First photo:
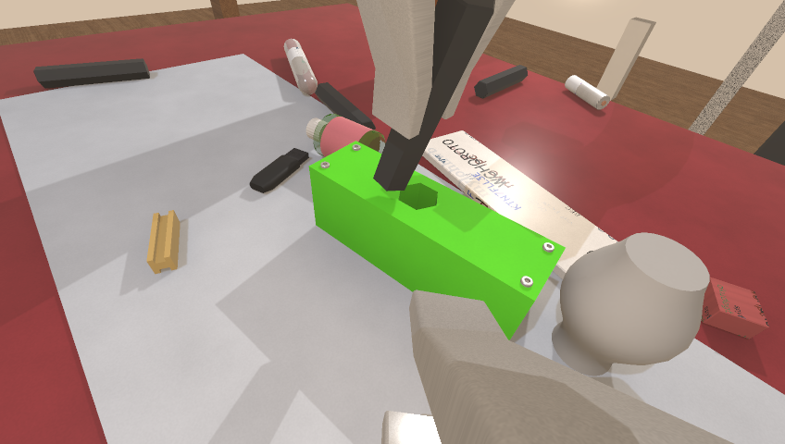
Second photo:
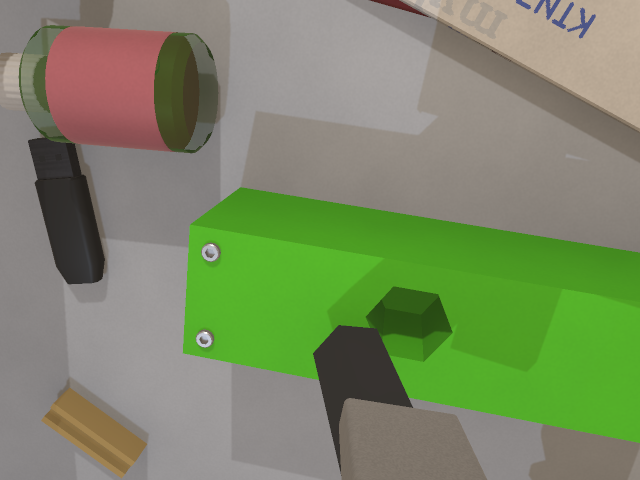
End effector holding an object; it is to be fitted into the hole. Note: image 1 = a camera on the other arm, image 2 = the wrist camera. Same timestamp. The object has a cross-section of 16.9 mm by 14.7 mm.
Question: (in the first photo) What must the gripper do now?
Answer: Tilt the object's rear end 13° left and 11° away from the camera, pivoting on its tip. Roll it 3° counterclockwise, as seen from its rear end. Move the object 13.2 mm right and 1.1 mm towards the camera. Then guide it straight in.
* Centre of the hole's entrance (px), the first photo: [418, 195]
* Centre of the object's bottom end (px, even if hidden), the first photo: [390, 178]
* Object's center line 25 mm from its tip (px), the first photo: [408, 136]
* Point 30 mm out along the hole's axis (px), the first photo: [427, 136]
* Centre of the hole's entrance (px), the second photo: [408, 324]
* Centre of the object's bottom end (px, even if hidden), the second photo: [350, 354]
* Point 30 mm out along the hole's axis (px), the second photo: [409, 401]
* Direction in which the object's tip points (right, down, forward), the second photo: [-0.14, -0.36, 0.92]
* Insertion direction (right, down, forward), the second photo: [0.14, -0.30, 0.94]
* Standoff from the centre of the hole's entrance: 7.0 mm
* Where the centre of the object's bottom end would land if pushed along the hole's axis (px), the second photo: [353, 339]
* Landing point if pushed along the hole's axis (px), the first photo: [389, 190]
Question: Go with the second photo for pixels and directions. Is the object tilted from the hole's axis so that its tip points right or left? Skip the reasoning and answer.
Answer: Left
